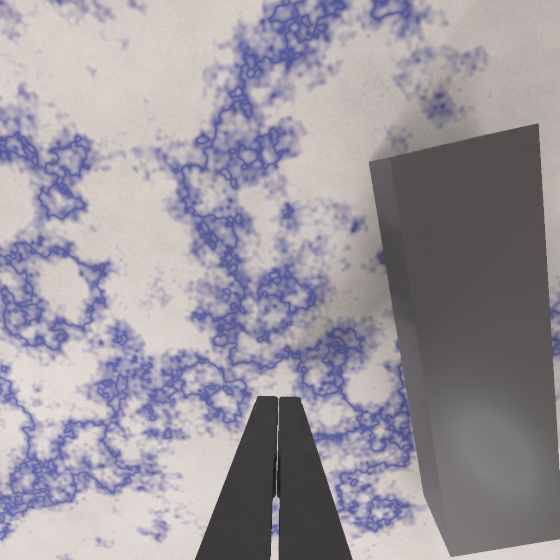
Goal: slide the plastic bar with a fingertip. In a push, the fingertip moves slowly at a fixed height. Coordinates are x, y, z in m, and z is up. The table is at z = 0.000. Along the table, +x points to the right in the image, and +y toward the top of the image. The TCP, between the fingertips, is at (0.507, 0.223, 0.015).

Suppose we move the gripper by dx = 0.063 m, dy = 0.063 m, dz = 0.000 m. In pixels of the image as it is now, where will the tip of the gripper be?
(516, 205)

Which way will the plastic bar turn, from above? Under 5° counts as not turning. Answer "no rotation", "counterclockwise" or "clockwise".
clockwise
